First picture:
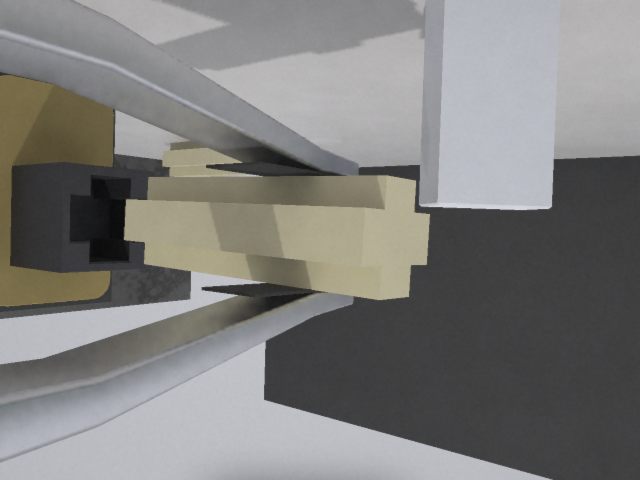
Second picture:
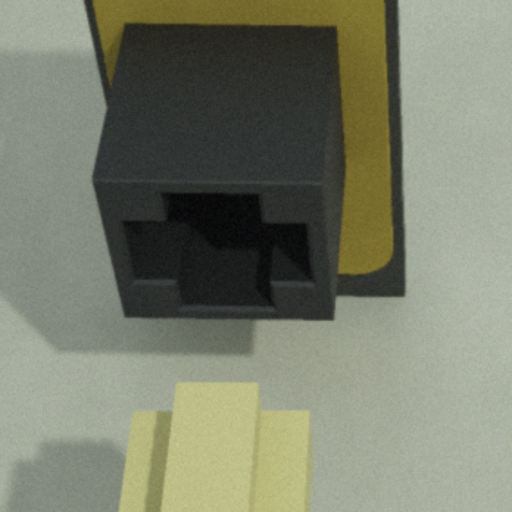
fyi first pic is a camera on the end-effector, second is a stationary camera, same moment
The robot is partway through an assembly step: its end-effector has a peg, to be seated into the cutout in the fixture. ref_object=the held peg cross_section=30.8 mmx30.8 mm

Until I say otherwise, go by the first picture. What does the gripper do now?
Shift the peg 5.5 mm away from the camera. Then push it straight in.

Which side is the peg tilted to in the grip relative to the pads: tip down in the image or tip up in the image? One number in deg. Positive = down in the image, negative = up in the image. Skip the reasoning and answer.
-1
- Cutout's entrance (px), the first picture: [112, 219]
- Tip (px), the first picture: [162, 221]
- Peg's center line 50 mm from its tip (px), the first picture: [259, 228]
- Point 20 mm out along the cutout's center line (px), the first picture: [141, 220]
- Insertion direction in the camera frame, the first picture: [-0.79, -0.04, 0.61]
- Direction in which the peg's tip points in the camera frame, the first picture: [-0.77, -0.06, 0.64]
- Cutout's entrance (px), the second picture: [218, 254]
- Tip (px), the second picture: [224, 433]
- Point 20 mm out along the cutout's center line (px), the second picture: [206, 338]
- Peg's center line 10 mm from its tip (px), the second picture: [220, 481]
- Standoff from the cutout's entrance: 40.8 mm
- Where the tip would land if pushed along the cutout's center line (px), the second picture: [247, 254]
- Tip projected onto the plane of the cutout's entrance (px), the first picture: [99, 219]

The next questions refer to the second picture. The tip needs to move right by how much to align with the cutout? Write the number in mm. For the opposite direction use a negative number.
-5.4

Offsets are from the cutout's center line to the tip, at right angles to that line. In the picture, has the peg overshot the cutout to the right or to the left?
It has overshot to the right.

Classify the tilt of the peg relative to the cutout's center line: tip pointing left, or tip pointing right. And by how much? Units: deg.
Left, 1 degree
